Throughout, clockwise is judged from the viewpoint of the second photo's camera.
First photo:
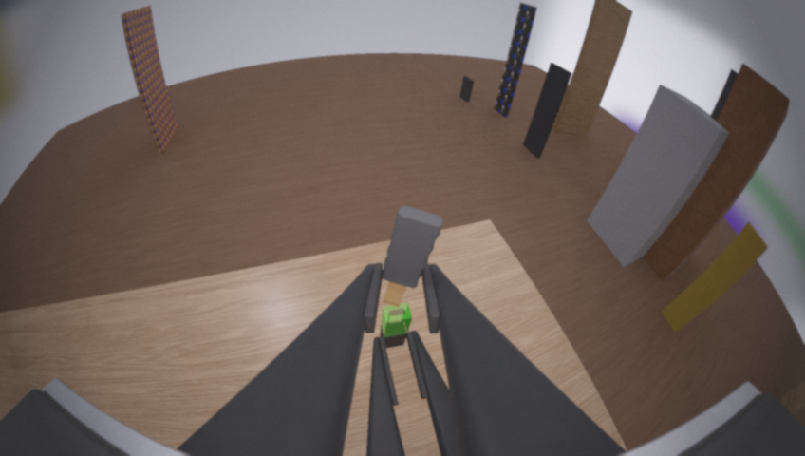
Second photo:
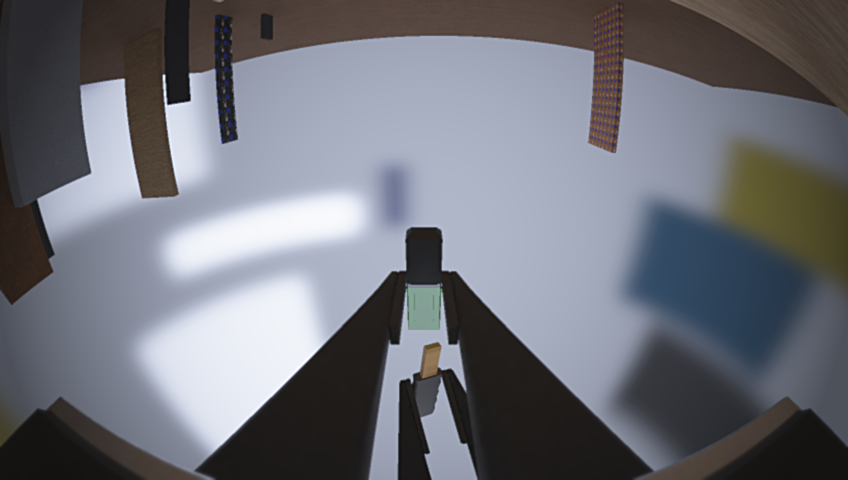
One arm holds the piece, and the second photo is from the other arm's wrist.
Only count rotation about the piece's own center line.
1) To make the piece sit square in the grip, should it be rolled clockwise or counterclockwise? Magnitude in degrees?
12° clockwise
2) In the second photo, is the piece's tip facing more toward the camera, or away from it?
Toward
